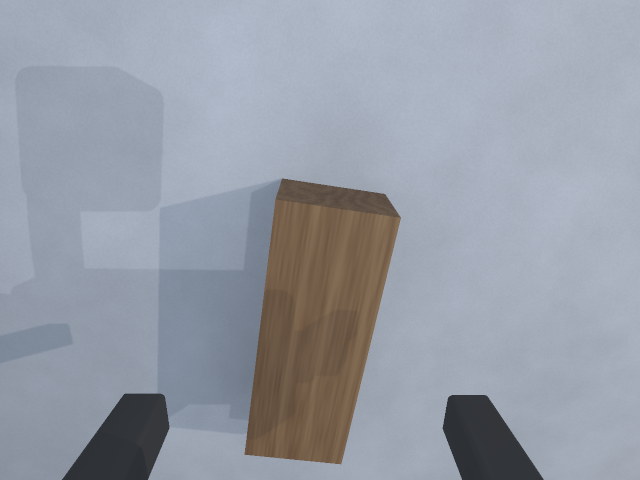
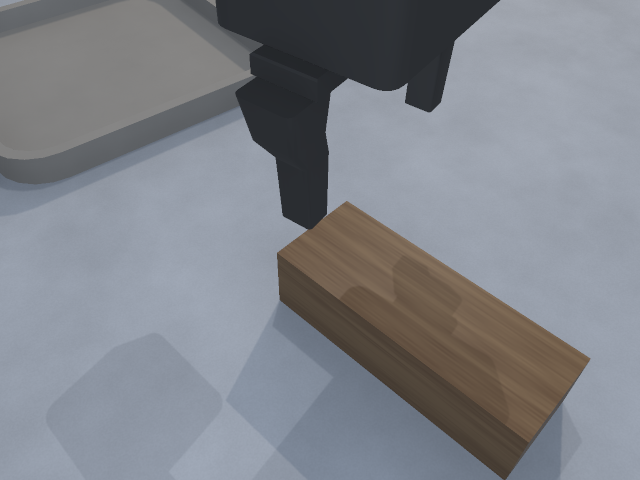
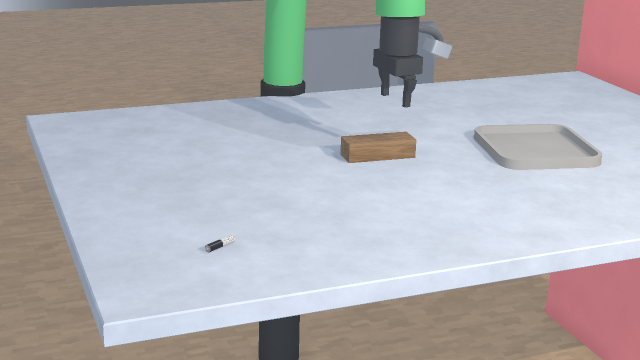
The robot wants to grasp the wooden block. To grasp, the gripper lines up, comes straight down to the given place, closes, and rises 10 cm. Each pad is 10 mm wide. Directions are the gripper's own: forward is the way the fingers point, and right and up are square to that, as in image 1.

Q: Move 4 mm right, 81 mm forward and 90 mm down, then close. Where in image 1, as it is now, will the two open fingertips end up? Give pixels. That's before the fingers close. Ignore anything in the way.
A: (253, 427) and (377, 427)

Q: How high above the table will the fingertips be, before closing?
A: 10 mm

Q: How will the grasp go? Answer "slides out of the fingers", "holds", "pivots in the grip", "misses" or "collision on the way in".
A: slides out of the fingers

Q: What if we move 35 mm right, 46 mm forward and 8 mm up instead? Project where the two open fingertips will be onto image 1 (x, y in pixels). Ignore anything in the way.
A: (323, 284) and (511, 287)

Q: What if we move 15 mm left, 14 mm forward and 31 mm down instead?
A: (141, 459) and (360, 459)

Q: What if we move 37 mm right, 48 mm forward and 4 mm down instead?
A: (328, 311) and (507, 313)

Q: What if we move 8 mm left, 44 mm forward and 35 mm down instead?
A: (196, 393) and (370, 394)
